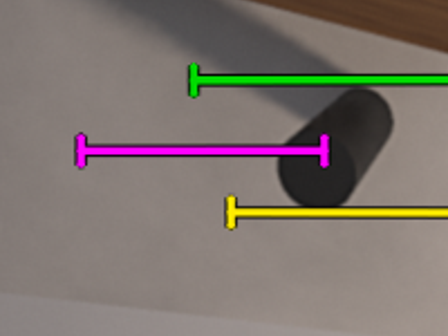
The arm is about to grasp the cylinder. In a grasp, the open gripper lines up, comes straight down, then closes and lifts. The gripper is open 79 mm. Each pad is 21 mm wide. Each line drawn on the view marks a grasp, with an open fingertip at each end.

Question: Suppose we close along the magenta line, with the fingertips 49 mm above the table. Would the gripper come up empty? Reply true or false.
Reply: true
